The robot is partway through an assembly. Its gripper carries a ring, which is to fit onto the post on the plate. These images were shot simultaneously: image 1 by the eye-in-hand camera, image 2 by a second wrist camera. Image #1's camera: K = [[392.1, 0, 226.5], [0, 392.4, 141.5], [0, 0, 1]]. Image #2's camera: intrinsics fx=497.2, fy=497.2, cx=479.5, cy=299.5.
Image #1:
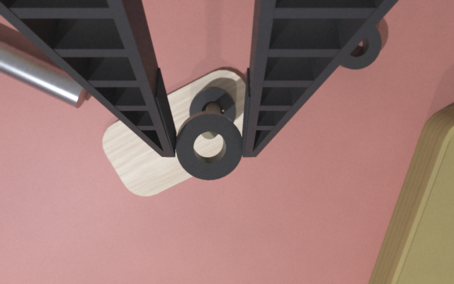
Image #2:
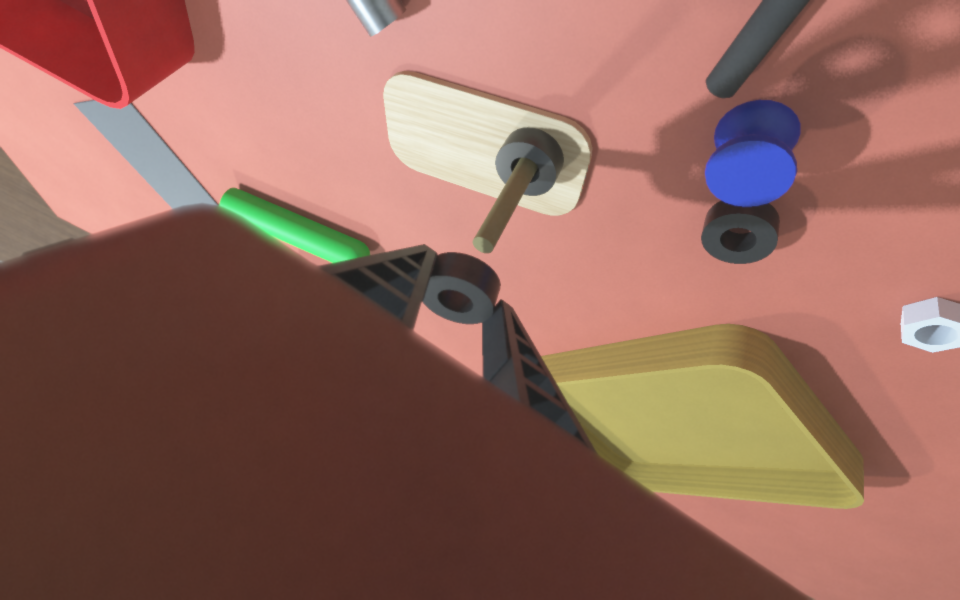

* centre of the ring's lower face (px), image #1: (208, 142)
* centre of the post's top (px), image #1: (209, 130)
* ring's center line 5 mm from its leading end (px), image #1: (209, 145)
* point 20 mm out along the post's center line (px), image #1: (206, 144)
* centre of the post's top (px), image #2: (482, 245)
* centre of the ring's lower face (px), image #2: (464, 277)
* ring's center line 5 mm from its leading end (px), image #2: (459, 290)
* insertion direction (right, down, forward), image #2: [0.39, -0.75, 0.53]
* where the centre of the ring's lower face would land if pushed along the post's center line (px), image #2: (481, 247)
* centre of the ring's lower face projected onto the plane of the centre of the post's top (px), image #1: (209, 133)

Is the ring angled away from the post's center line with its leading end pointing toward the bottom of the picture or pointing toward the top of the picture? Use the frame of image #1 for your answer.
down

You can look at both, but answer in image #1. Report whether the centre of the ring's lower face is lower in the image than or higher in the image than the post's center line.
lower

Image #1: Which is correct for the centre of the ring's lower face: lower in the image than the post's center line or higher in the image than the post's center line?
lower

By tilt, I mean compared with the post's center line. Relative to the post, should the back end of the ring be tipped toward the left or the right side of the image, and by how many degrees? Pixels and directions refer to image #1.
Toward the left side, 6 degrees

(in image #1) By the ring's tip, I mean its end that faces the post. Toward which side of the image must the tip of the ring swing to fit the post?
Right

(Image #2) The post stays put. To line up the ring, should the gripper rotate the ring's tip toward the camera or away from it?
Rotate the tip 3° toward the camera.

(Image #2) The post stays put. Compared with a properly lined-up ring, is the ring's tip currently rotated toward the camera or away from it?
The tip is rotated 3° away from the camera.
